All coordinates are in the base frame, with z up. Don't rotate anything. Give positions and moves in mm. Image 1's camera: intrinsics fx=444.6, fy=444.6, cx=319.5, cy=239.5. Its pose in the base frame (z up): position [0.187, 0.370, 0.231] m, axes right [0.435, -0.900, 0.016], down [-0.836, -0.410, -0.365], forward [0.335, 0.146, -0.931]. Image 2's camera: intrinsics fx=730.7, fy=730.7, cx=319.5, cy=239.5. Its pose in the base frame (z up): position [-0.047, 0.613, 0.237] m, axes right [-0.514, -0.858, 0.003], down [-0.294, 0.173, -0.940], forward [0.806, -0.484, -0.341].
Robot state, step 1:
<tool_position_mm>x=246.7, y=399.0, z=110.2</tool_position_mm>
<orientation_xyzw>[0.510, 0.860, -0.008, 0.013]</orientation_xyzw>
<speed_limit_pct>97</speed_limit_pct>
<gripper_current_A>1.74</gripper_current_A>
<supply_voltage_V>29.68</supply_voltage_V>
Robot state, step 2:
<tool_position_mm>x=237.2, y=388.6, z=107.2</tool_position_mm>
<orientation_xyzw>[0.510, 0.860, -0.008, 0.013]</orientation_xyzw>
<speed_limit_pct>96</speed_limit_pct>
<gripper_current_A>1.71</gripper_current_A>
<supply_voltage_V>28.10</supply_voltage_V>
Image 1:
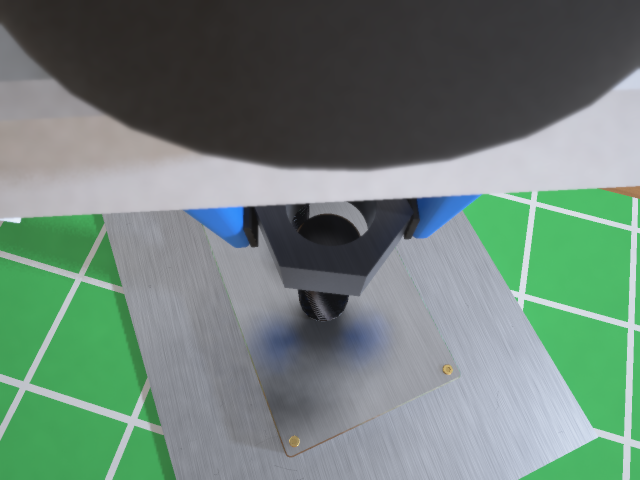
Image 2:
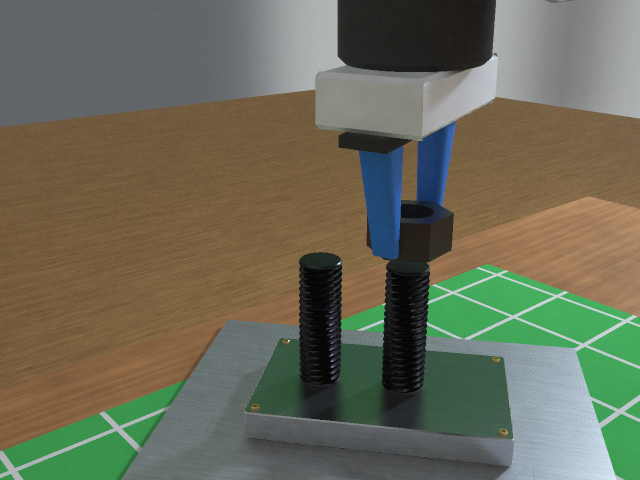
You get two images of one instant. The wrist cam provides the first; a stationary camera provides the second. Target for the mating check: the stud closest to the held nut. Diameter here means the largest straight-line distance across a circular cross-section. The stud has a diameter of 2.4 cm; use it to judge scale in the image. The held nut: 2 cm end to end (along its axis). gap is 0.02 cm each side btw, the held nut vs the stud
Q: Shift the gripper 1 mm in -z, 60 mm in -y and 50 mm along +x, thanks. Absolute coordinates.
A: x=287.2, y=328.6, z=106.2
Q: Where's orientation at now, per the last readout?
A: [0.510, 0.860, -0.008, 0.013]
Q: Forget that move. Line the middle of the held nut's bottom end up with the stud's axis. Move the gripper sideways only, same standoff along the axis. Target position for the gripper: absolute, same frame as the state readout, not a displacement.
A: x=237.0, y=388.5, z=107.2
